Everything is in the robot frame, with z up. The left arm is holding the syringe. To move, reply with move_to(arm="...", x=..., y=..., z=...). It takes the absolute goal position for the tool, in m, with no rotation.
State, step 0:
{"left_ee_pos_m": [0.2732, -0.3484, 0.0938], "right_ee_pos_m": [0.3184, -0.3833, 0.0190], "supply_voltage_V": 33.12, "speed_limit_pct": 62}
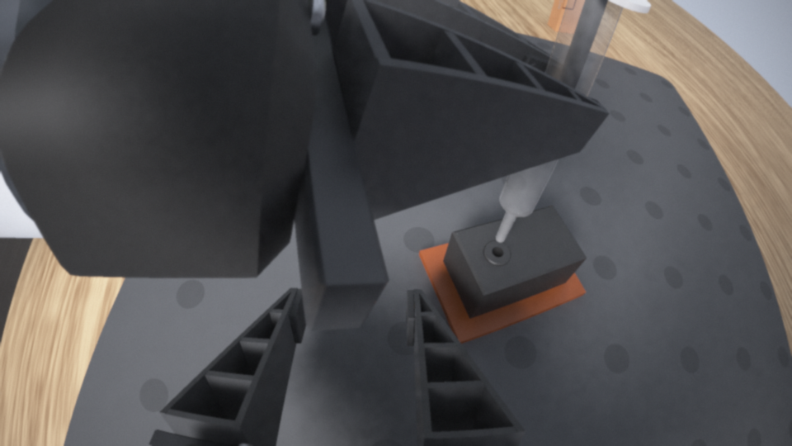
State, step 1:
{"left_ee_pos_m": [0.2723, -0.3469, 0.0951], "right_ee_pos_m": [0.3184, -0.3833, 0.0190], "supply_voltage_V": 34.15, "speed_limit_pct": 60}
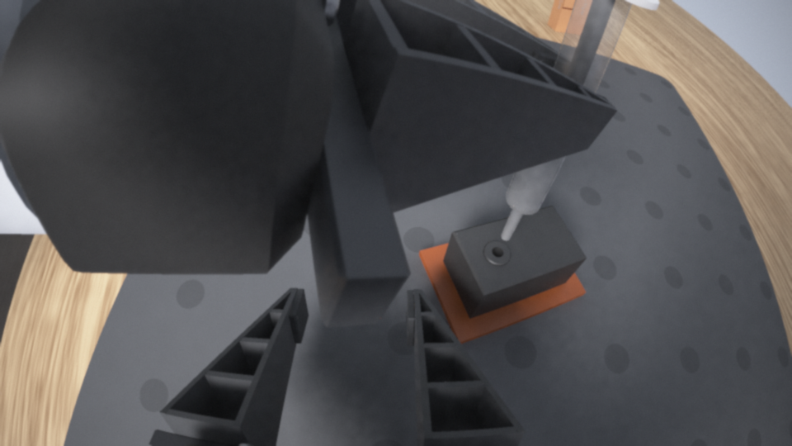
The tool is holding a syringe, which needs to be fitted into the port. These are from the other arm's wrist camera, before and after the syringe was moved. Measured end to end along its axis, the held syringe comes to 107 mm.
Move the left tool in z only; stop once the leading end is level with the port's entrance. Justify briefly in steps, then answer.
Now at [0.2723, -0.3469, 0.0951]
Move by [0.0000, 0.0000, -0.0099]
x: 0.2723 + 0.0000 = 0.2723
y: -0.3469 + 0.0000 = -0.3469
z: 0.0951 - 0.0099 = 0.0852
Answer: move_to(arm="left", x=0.2723, y=-0.3469, z=0.0852)
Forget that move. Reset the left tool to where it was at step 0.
move_to(arm="left", x=0.2732, y=-0.3484, z=0.0938)
